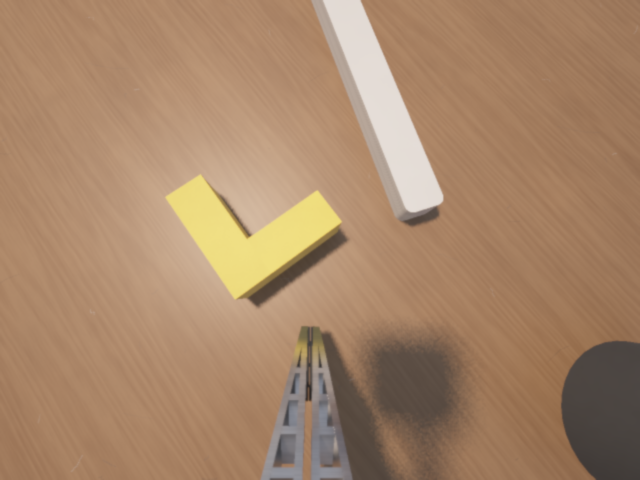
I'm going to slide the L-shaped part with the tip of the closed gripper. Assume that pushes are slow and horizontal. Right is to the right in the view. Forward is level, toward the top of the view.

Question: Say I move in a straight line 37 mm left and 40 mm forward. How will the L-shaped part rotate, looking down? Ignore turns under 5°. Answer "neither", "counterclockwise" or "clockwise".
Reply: clockwise

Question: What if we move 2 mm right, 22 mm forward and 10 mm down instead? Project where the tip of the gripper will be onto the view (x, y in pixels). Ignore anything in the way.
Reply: [314, 293]

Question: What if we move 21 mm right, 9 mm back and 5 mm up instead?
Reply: [351, 355]
